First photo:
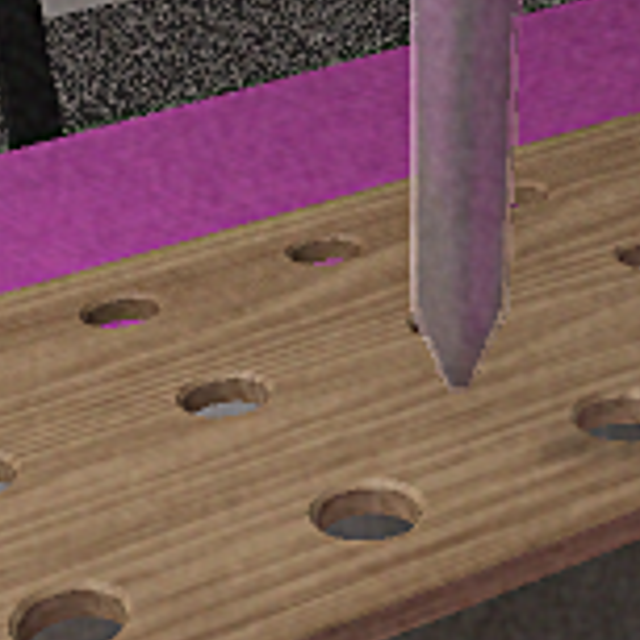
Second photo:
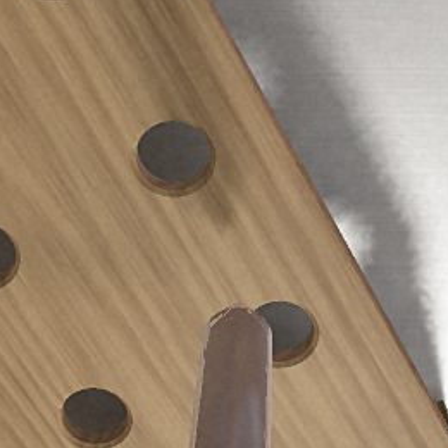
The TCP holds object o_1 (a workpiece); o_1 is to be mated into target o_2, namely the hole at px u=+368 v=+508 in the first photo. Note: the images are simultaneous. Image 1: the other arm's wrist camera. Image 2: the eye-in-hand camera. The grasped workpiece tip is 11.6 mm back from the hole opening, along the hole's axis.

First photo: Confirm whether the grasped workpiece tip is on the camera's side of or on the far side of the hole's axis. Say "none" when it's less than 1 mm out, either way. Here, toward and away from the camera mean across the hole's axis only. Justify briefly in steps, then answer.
The first photo: tip at (458, 388), hole at (368, 508)
The second photo: tip at (239, 309), hole at (279, 334)
Let g be the gap along the axis, d the offset away from the first photo's camera, and s the offset to the right in the first photo
s ≈ 11.4 mm
In the first photo it looks 13.9 mm out along the axis: 0.85 g + 0.53 d - 0.02 s = 13.9
In the second photo it looks -6.4 mm across the axis (right is positive): -0.99 d + 0.15 s = -6.4
Solving: g = 11.5 mm, d = 8.2 mm
=> far side

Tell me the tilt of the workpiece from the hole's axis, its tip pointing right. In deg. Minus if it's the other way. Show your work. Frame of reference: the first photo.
Tip at (458, 388)
30 mm back along its center line: (462, 141)
If it were straight, that would be at (454, 145)
The difference has a component of 8.5 px right
At about 9.32 px/mm, that's 8.5 / 9.32 = 0.9 mm
Its rear end leans asin(0.9 / 30) = 2° that way, so its tip points left
=> -2

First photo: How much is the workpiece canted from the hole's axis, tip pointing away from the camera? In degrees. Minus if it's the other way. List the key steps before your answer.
If it were straight, the workpiece would be seen about 63° from end-on
It's seen about 66° from end-on
Its rear end leans 66 - 63 = 3° away from the camera, so its tip points towards the camera
=> -3

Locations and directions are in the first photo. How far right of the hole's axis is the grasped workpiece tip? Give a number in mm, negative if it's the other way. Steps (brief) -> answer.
Tip at (458, 388), hole at (368, 508)
Gap along the axis ≈ 11.6 mm
Pushed straight in, it lands at (459, 471)
Its miss has a component of 93.0 px right
Scale that way ≈ 8.17 px/mm
Offset = 93.0 / 8.17 = 11.4 mm
=> 11.4
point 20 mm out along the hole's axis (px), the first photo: (359, 361)
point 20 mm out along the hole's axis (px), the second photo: (283, 395)
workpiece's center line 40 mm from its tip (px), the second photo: (229, 443)
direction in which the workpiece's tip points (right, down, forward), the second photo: [0.06, -0.40, 0.91]
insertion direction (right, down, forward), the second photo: [0.02, -0.43, 0.90]
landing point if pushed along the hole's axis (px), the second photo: (238, 276)

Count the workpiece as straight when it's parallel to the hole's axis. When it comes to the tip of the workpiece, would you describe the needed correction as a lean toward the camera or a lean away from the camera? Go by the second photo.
Toward
